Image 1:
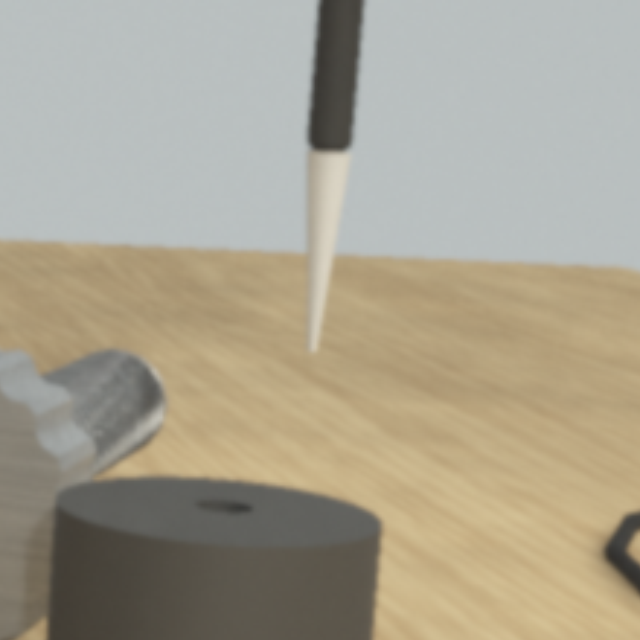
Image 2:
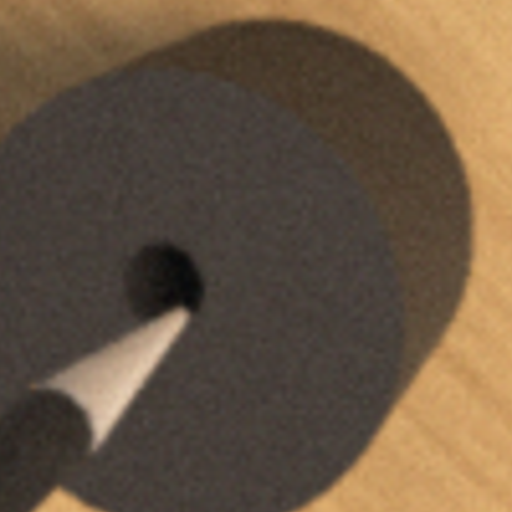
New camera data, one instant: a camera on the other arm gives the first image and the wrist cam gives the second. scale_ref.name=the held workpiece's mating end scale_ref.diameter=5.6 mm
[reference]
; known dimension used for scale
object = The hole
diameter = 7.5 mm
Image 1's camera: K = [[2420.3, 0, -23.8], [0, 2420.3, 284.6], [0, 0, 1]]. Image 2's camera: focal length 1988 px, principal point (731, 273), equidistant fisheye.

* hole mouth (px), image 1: (223, 506)
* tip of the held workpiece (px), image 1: (311, 350)
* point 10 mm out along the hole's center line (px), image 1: (229, 430)
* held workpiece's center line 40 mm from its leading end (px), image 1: (338, 34)
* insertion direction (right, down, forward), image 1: [-0.06, 0.99, 0.12]
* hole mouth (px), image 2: (162, 285)
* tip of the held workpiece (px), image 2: (180, 315)
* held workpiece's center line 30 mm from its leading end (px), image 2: (29, 451)
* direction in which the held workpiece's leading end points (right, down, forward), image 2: [0.05, -0.25, 0.97]
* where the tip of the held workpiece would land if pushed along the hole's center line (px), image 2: (260, 246)
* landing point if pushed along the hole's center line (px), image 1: (298, 515)

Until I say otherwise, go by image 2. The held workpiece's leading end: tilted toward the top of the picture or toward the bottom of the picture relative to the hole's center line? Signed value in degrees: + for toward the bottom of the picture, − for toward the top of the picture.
0

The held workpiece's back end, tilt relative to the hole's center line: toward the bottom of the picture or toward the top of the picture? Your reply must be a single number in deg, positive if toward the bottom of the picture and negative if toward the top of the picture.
0

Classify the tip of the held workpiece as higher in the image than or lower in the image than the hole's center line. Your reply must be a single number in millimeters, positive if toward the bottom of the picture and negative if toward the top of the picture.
-3.5

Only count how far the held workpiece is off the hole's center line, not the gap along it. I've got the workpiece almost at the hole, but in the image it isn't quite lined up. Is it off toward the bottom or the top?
top

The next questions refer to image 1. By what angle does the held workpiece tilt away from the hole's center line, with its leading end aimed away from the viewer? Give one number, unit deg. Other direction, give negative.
0

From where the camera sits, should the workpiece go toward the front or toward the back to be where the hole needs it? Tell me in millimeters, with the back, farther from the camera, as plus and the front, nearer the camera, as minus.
+1.3 mm

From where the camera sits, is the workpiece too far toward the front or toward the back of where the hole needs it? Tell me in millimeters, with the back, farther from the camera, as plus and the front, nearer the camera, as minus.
-1.3 mm
